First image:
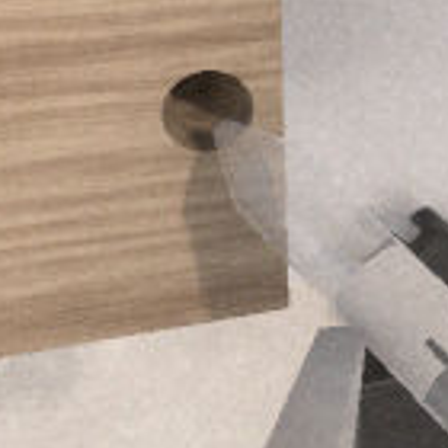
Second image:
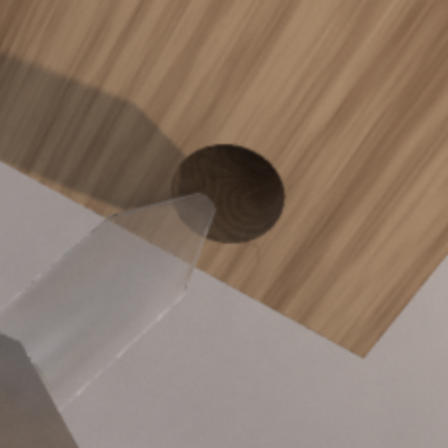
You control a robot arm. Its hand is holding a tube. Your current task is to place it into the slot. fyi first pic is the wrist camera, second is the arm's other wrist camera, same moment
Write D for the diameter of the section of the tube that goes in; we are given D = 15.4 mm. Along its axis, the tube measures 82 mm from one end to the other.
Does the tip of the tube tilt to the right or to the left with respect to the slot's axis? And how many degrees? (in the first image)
Left, 23°

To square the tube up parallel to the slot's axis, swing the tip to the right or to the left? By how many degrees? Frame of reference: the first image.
Right, 23°

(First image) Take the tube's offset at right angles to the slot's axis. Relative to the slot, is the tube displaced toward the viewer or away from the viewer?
Away from the viewer

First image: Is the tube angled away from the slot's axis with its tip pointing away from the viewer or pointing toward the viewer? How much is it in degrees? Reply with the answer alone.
Toward, 26°

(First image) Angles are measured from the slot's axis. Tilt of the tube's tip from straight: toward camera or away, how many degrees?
Toward, 26°
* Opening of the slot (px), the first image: (208, 111)
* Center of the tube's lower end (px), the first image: (221, 128)
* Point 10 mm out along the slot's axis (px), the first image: (215, 138)
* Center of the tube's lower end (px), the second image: (204, 203)
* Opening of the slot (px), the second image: (227, 194)
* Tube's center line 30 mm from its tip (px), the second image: (66, 326)
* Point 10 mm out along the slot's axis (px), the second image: (218, 225)
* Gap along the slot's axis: 2.4 mm
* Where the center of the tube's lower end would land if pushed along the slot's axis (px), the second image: (206, 196)
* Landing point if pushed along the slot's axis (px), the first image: (219, 121)

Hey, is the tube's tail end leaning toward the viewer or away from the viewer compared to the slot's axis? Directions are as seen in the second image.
Away

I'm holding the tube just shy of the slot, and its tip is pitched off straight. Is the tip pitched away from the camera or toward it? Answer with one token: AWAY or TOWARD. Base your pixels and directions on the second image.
TOWARD

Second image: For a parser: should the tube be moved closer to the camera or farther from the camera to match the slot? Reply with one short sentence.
It should be moved closer to the camera.

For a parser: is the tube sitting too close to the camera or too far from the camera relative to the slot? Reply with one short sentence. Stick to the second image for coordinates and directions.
It is too far from the camera.
